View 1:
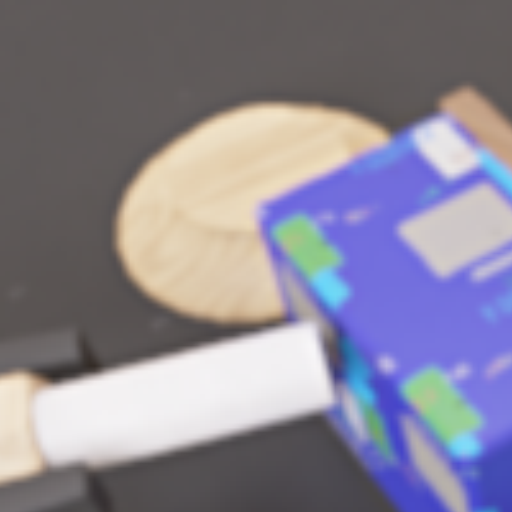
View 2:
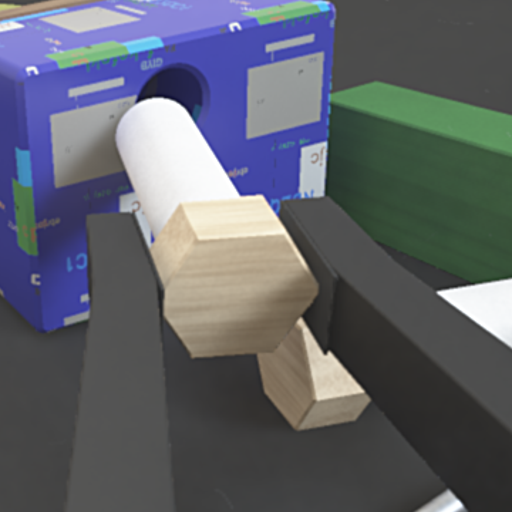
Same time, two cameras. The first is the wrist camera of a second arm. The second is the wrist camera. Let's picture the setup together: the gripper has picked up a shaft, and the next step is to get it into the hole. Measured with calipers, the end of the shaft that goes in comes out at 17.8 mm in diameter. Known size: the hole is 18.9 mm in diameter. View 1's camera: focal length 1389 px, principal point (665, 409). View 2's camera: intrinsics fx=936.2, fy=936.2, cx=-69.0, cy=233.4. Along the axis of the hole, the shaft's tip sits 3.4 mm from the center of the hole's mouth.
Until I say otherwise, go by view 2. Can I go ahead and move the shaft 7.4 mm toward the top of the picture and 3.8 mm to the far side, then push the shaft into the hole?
Not yet. Tilt the shaft's tail end 14° toward the top of the picture and 16° to the far side, pivoting on its tip. Then make that move, and push it straight in.
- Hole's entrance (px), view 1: (353, 363)
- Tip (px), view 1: (326, 362)
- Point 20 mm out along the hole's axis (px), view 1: (267, 409)
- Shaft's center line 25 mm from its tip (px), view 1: (209, 393)
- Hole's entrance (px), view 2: (172, 107)
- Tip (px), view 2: (154, 134)
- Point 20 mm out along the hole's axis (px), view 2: (223, 129)
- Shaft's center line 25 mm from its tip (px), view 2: (177, 179)
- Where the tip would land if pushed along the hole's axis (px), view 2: (146, 130)
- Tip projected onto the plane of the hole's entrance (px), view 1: (340, 355)
